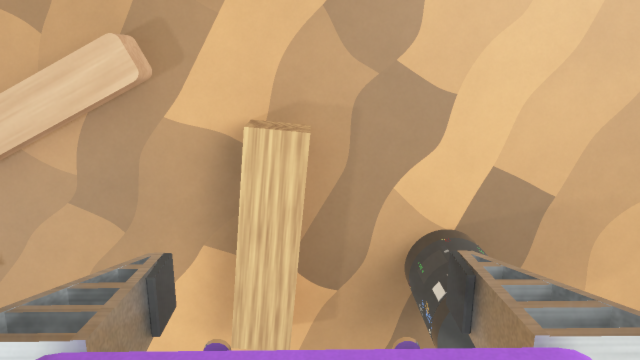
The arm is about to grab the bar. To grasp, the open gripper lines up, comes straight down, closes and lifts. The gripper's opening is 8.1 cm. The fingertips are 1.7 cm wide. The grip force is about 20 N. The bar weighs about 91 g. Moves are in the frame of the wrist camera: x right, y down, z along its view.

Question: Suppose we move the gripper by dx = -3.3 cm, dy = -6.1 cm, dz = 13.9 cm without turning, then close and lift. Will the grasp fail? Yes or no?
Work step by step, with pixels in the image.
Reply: Open fingertips: [191, 127] and [329, 127]
Their height above the table: 0.6 cm
Way in: clear.
The fingers overlap it by 2.4 cm from their tips.
Width at the pads: 3.5 cm
Once gripped, the pads press on it head-on.
Weight: about 91 g
Center of mass: [270, 237], 6.5 cm horizontally from the middle of where it's gripped
The pads can hold that.
Answer: No

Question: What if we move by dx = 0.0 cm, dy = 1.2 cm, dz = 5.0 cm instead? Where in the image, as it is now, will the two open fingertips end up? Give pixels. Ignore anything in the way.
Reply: [213, 283] and [414, 281]
